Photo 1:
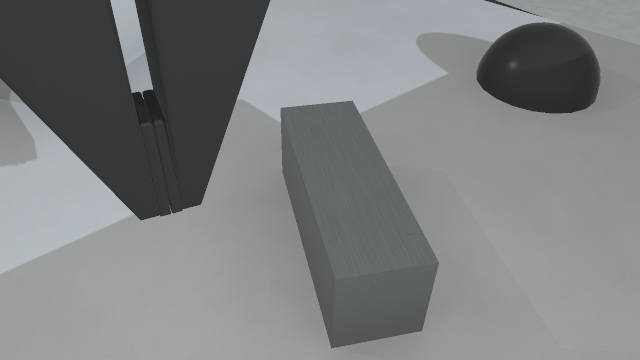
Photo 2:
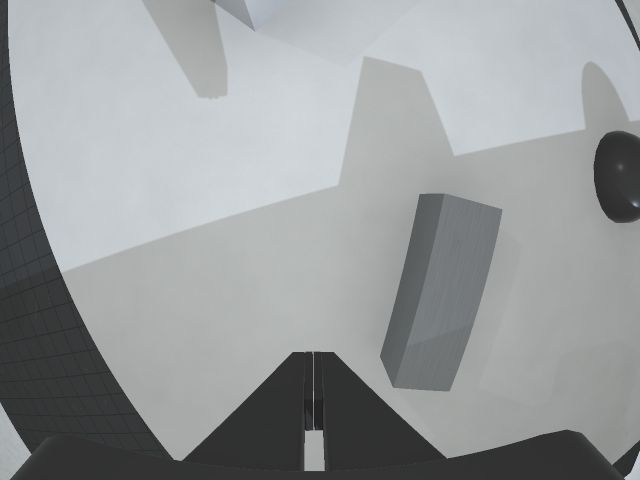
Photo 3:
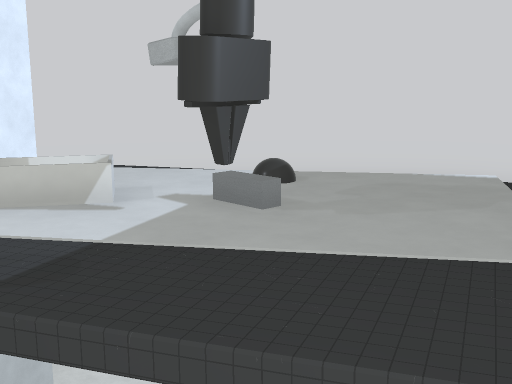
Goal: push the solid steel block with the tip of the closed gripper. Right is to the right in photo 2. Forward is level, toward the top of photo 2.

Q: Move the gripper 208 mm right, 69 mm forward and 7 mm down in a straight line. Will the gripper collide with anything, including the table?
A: No
